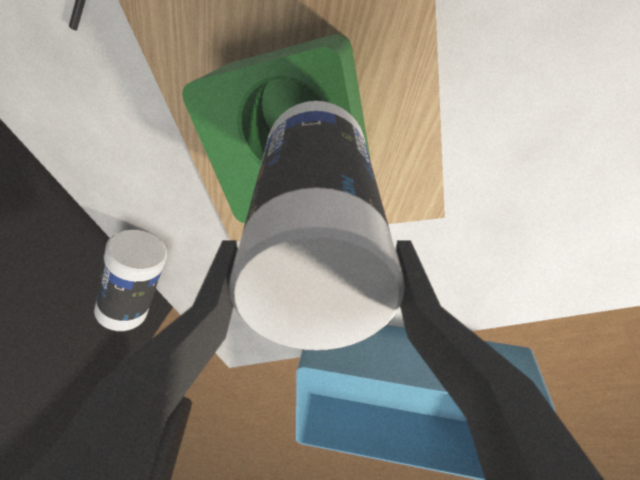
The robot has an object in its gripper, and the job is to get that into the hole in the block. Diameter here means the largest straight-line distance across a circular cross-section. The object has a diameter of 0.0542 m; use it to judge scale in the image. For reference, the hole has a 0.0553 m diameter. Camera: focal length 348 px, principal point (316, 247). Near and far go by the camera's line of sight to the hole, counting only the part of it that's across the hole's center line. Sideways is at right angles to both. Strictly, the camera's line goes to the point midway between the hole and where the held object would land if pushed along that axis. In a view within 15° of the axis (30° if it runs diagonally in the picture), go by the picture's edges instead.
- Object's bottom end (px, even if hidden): (316, 150)
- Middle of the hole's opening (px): (285, 130)
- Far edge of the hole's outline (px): (265, 166)
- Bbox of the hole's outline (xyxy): [240, 80, 330, 173]
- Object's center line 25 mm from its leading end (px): (316, 171)
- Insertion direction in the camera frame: [0.17, -0.60, 0.79]
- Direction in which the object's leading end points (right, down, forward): [0.00, -0.63, 0.77]
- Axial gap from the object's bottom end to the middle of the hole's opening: 15.9 mm
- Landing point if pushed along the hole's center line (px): (320, 140)

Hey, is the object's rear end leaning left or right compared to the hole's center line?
Right

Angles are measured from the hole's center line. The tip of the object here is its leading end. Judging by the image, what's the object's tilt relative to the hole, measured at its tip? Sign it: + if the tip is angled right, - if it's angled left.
-10°

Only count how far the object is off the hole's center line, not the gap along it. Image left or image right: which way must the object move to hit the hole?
Image left

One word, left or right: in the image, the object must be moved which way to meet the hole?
left
